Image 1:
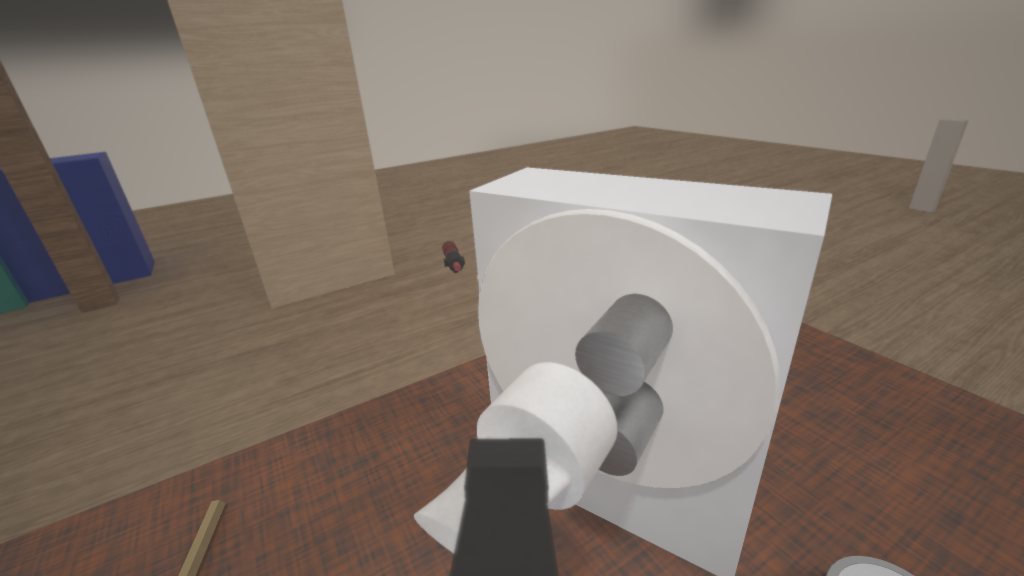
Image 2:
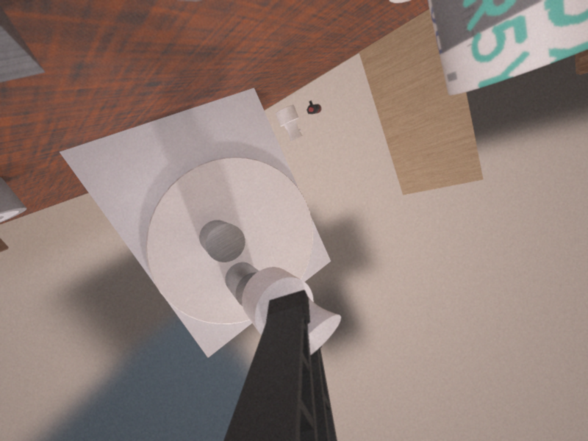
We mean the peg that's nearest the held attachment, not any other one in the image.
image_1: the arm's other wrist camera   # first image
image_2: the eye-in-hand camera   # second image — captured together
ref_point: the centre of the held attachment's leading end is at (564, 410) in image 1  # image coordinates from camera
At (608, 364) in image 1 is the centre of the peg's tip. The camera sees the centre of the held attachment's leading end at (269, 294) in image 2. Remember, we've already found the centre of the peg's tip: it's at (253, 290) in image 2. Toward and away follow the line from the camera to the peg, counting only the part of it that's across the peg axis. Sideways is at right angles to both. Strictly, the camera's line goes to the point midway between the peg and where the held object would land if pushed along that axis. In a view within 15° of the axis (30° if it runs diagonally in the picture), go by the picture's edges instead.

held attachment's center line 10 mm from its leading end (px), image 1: (547, 431)
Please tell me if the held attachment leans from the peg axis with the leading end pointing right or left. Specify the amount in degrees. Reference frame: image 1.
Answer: 0 degrees
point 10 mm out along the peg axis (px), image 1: (595, 381)
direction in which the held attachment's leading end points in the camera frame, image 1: [0.56, -0.40, 0.73]
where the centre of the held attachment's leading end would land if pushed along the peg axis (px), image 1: (597, 369)
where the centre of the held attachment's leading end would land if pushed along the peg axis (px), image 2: (256, 282)
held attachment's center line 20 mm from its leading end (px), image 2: (285, 308)
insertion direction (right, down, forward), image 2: [-0.49, -0.06, 0.87]
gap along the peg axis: 22.5 mm
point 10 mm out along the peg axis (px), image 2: (259, 295)
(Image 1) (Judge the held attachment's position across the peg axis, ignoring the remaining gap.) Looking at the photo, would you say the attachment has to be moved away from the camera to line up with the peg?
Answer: No
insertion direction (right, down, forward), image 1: [0.55, -0.41, 0.73]
